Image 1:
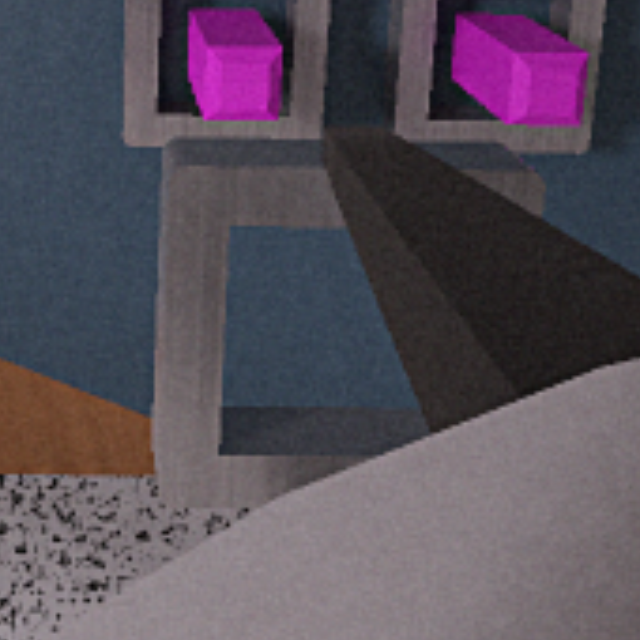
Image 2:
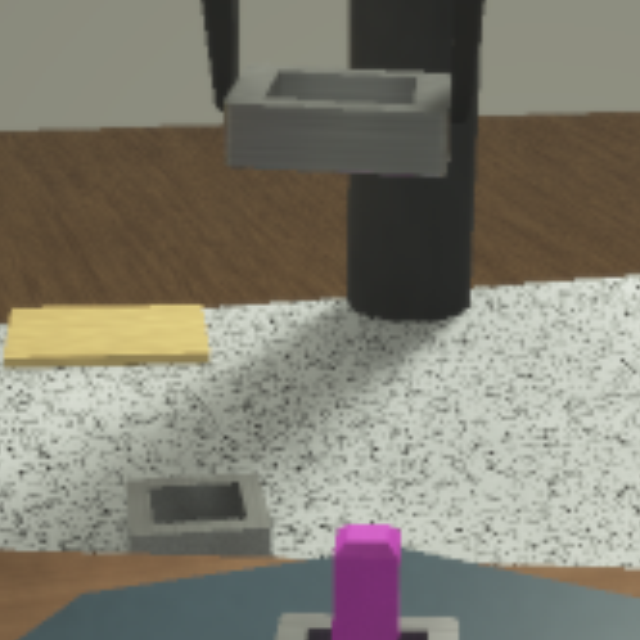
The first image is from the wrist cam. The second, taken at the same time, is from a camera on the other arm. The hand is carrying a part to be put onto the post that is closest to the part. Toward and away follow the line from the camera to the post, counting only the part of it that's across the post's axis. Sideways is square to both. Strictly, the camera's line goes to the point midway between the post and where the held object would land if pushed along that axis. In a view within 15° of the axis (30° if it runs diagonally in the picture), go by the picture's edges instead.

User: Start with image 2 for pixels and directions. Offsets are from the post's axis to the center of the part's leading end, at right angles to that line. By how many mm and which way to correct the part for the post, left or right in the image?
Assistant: 4.8 mm right
